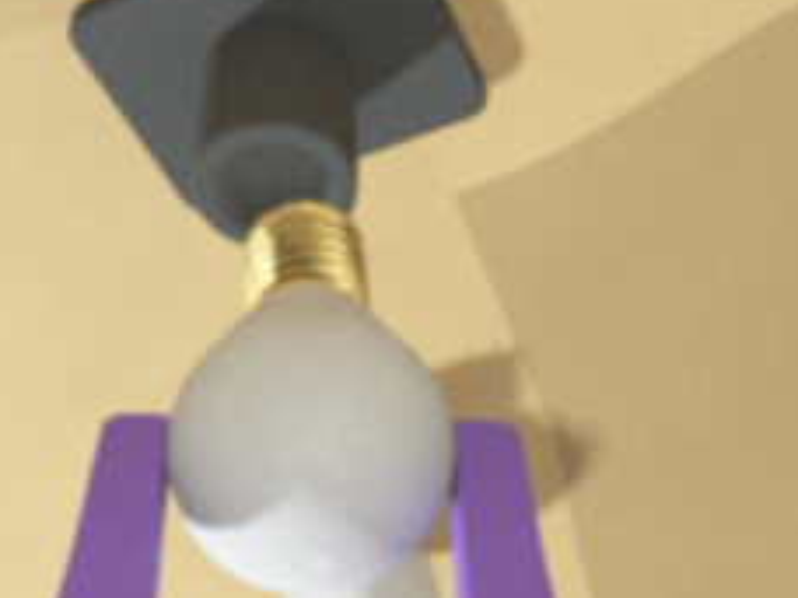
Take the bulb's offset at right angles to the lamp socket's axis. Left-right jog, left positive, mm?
3.5 mm
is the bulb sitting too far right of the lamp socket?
yes
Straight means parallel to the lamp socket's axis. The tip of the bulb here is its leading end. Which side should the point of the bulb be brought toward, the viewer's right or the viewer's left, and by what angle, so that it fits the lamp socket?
The viewer's right, 2°
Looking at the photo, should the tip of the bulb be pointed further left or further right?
It should be pointed further right.
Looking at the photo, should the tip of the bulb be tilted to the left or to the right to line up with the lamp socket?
To the right.
